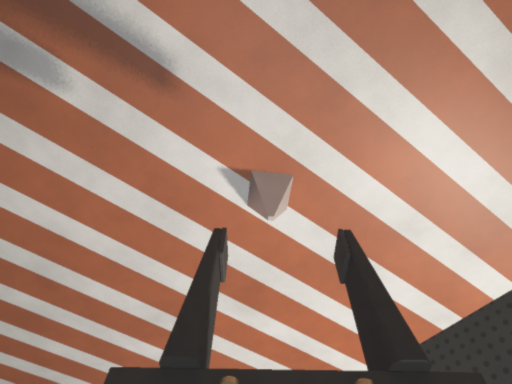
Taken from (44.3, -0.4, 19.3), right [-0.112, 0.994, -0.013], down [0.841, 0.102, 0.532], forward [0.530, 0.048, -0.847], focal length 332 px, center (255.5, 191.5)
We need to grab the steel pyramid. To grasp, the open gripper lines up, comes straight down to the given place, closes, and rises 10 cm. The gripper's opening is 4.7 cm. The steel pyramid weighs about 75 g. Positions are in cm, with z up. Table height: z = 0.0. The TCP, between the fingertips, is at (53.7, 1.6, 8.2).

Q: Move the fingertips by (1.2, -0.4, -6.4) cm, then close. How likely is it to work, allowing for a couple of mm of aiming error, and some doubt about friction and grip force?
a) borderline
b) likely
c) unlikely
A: a

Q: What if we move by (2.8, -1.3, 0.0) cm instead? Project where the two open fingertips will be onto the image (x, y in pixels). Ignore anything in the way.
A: (197, 284) and (295, 285)

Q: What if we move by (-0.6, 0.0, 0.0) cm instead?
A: (228, 231) and (338, 232)

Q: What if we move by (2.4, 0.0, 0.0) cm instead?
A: (224, 280) and (323, 282)

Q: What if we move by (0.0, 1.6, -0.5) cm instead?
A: (263, 237) and (368, 238)

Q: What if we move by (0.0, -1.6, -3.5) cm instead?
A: (202, 195) and (292, 196)

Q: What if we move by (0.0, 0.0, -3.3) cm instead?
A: (233, 199) and (323, 200)

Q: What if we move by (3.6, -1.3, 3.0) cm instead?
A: (184, 353) and (297, 354)

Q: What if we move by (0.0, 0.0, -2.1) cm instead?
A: (231, 214) and (327, 215)
